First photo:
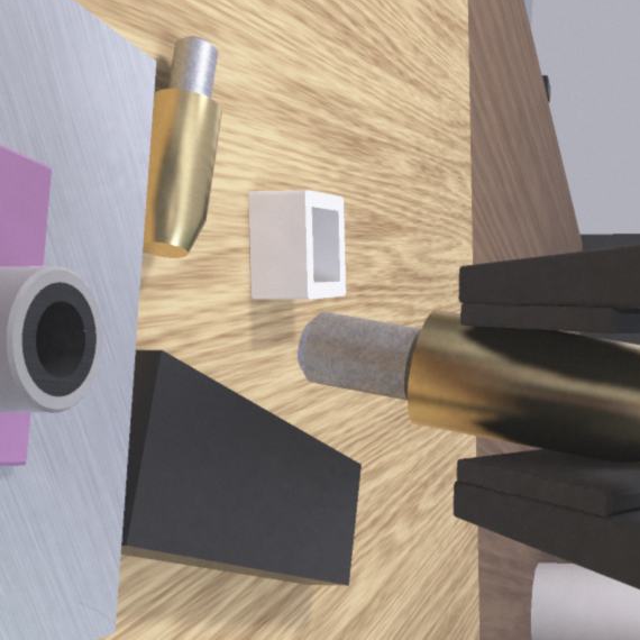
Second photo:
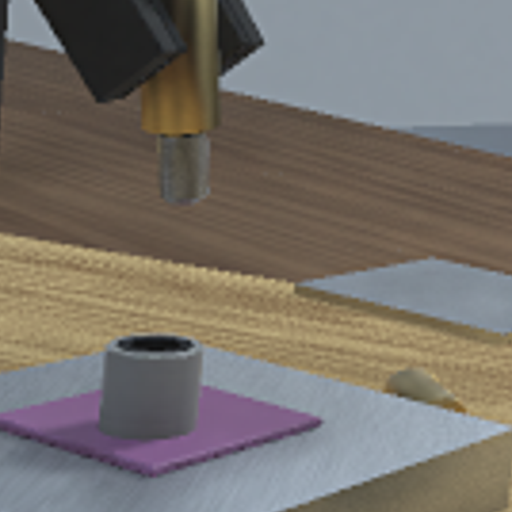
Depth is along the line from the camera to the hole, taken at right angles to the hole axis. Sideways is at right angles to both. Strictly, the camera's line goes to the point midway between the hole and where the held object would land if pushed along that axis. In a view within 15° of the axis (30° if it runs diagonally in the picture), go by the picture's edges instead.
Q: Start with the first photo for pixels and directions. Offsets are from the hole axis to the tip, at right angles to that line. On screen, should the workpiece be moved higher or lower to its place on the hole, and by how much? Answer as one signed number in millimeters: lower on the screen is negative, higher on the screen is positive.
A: +0.7 mm

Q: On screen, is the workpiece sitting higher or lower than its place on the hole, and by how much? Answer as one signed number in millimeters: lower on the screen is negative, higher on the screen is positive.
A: -0.7 mm

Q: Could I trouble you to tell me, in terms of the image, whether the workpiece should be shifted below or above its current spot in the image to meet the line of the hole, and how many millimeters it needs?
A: Above, 0.7 mm

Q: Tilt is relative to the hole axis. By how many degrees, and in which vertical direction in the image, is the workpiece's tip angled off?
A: 10.1° up

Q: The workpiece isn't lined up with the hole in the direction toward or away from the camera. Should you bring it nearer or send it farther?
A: Nearer

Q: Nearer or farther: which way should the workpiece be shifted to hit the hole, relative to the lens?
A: Nearer

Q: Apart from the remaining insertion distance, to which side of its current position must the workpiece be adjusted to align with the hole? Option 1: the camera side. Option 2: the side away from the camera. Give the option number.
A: 1
